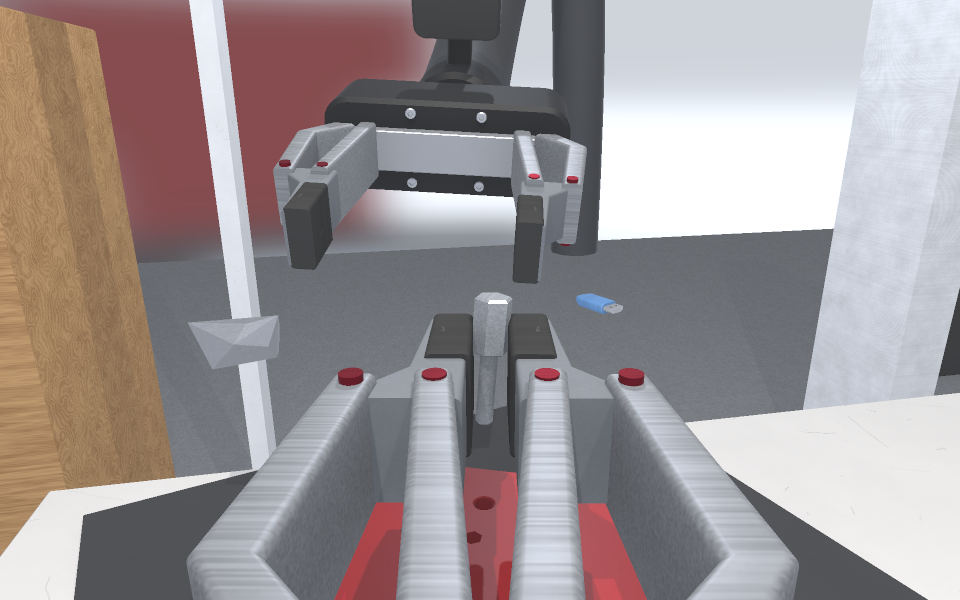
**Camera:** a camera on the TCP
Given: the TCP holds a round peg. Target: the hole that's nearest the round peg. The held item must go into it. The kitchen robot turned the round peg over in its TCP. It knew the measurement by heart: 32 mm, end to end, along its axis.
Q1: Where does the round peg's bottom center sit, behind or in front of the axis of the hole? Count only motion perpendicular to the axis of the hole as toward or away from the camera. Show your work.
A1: Bottom at (483, 422), hole at (484, 503)
Gap along the axis ≈ 21.9 mm
Pushed straight in, it lands at (484, 499)
Its miss has a component of 3.9 px away from the viewer
Scale that way ≈ 2.44 px/mm
Offset = 3.9 / 2.44 = 1.6 mm
Final answer: Behind

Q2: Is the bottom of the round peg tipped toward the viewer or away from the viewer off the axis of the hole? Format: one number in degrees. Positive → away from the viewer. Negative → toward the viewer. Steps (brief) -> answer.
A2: Bottom at (483, 422)
30 mm back along its center line: (493, 303)
If it were straight, that would be at (483, 305)
The difference has a component of 1.7 px away from the viewer
At about 1.39 px/mm, that's 1.7 / 1.39 = 1.2 mm
Its top leans asin(1.2 / 30) = 2° that way, so its bottom points toward the viewer
Final answer: -2

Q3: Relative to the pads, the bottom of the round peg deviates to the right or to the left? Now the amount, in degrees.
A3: 4 degrees left

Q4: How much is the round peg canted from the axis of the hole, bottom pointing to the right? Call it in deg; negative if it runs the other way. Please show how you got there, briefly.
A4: Bottom at (483, 422)
30 mm back along its center line: (493, 303)
If it were straight, that would be at (483, 305)
The difference has a component of 9.9 px to the right
At about 4.37 px/mm, that's 9.9 / 4.37 = 2.3 mm
Its top leans asin(2.3 / 30) = 4° that way, so its bottom points to the left
Final answer: -4
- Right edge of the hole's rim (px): (494, 503)
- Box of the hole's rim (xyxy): [474, 496, 494, 509]
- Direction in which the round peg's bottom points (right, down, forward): [-0.07, 0.96, 0.27]
